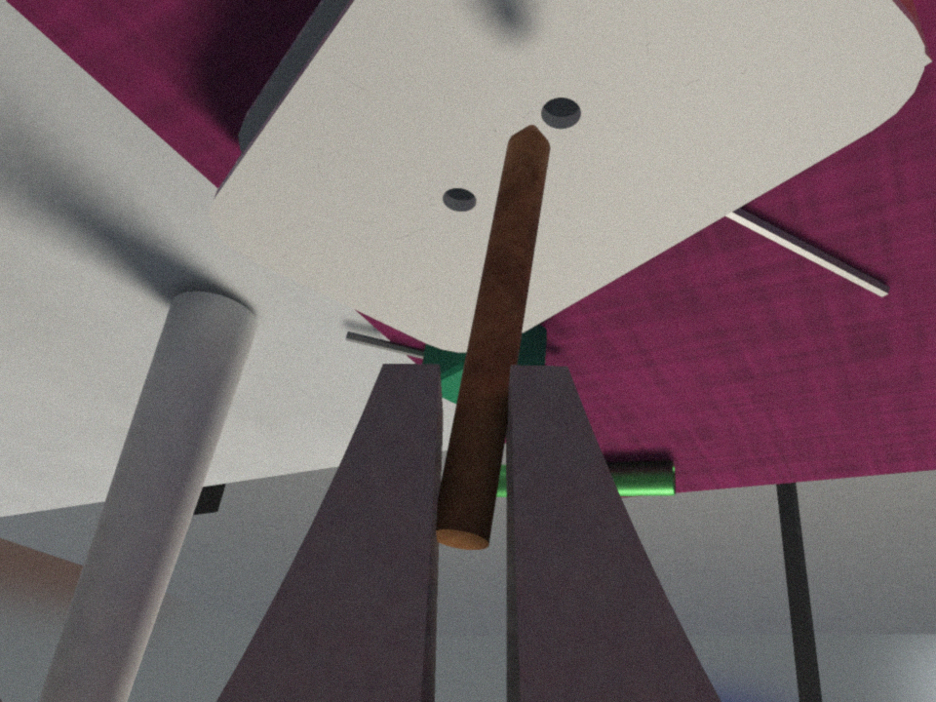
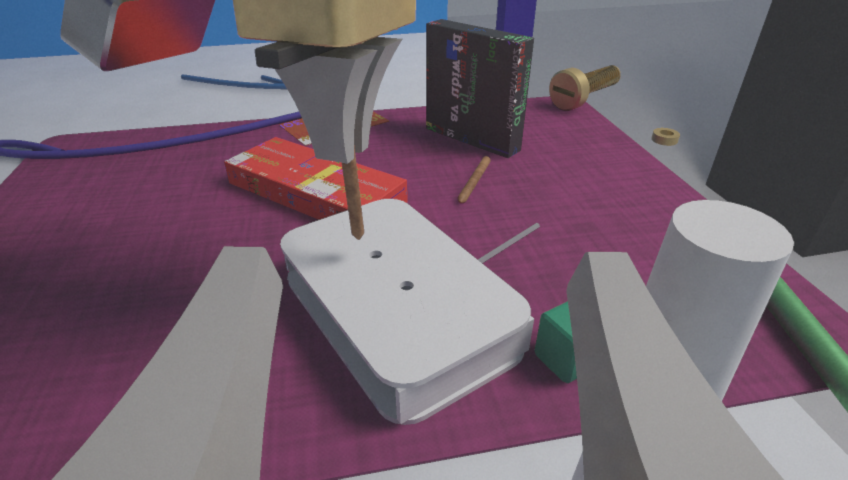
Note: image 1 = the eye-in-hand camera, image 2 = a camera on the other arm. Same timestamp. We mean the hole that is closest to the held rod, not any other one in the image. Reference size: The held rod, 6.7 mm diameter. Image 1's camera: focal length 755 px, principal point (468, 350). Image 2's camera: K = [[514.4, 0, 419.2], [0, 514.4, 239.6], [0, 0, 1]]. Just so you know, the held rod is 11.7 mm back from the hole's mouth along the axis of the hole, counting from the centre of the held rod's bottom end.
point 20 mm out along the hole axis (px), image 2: (373, 222)
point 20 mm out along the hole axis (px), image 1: (555, 199)
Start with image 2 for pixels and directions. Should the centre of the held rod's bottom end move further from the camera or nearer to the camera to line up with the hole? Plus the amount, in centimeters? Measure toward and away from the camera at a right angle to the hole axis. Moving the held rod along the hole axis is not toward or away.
further, 0.1 cm
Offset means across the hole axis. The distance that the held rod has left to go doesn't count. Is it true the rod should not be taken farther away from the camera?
No
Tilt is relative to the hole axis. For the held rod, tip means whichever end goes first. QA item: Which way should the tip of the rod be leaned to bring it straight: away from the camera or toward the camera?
The tip should be leaned 3° toward the camera.
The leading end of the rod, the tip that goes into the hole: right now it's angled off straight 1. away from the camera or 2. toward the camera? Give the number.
1
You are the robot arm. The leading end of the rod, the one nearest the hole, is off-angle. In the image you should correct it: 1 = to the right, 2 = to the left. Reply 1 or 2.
2
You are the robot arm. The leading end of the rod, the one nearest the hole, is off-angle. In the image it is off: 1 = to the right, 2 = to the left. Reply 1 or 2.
1
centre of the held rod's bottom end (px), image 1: (532, 129)
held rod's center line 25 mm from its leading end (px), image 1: (510, 251)
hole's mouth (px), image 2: (375, 254)
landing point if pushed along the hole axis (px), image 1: (536, 80)
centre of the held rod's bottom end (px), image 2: (358, 238)
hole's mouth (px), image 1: (561, 113)
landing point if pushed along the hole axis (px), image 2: (360, 257)
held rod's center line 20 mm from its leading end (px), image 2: (354, 206)
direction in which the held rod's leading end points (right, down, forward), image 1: [0.17, -0.84, 0.51]
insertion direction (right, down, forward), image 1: [0.11, -0.85, 0.52]
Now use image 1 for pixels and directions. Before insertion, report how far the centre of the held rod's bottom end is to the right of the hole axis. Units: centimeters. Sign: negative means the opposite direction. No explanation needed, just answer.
-0.5
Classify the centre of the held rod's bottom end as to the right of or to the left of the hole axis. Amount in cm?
left, 0.5 cm
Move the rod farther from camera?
Yes
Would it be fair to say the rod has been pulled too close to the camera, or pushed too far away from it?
pulled
